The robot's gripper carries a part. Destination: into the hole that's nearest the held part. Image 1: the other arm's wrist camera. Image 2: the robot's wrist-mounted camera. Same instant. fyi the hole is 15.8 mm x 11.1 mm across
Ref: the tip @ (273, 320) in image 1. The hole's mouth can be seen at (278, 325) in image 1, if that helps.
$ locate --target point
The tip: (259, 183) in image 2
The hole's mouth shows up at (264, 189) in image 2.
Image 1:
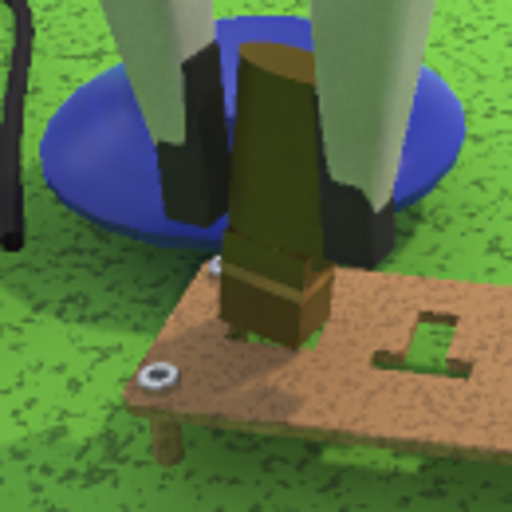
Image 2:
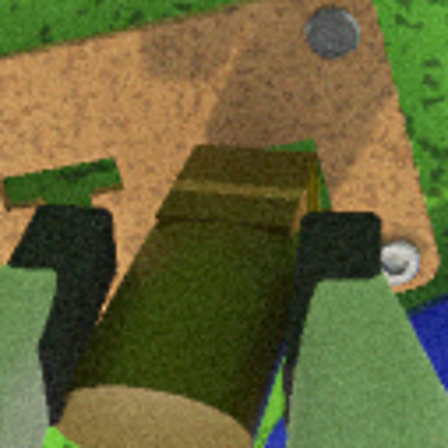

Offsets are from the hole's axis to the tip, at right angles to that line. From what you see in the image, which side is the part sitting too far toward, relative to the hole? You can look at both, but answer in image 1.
The left
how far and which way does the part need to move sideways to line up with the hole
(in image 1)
1 mm right
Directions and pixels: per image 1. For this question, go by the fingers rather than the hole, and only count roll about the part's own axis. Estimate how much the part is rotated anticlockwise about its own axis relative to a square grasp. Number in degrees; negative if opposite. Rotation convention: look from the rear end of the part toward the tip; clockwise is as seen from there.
0
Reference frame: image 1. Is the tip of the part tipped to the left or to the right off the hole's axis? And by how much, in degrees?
left, 8°
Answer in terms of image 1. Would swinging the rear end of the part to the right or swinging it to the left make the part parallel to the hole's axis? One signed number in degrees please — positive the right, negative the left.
-8
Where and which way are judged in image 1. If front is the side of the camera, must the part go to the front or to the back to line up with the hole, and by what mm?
To the back, 2 mm.
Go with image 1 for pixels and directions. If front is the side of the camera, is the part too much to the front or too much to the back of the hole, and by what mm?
Too much to the front, 2 mm.
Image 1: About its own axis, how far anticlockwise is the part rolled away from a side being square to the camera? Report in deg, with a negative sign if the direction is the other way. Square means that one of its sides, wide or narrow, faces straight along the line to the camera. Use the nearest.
-28
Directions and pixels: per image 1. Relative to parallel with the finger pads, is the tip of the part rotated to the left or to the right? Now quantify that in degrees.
left, 8°
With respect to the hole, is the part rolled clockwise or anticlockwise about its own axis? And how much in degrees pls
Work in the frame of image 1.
clockwise, 14°
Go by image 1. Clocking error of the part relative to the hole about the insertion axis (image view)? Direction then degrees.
CW 14 deg
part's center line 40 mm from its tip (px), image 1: (292, 111)
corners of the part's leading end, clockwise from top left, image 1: (220, 320), (252, 291), (326, 321), (295, 351)
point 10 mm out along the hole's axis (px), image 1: (274, 276)
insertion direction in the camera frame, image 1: [0.00, 0.87, 0.49]
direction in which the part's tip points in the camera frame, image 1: [-0.14, 0.86, 0.49]
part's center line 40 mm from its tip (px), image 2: (172, 377)
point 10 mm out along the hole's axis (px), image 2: (257, 225)
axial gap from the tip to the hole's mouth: 2 mm
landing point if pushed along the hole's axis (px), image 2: (260, 176)
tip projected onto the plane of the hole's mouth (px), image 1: (274, 331)
